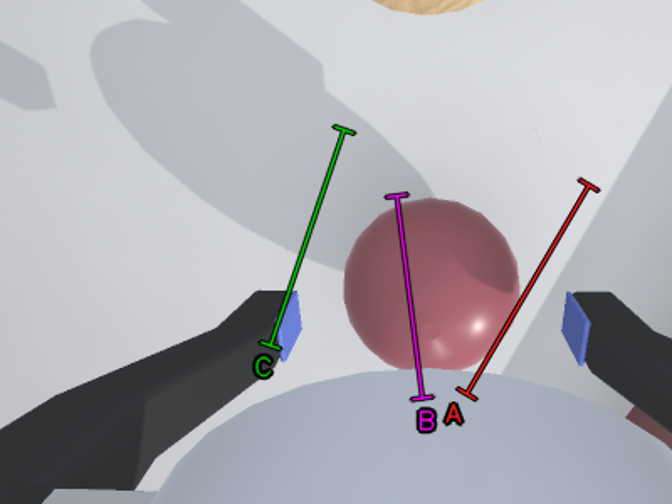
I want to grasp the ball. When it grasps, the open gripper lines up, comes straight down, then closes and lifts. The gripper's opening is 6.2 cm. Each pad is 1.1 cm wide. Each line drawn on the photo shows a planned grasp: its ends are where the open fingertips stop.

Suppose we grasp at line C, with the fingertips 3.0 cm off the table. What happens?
The fingers miss it, and close on air.
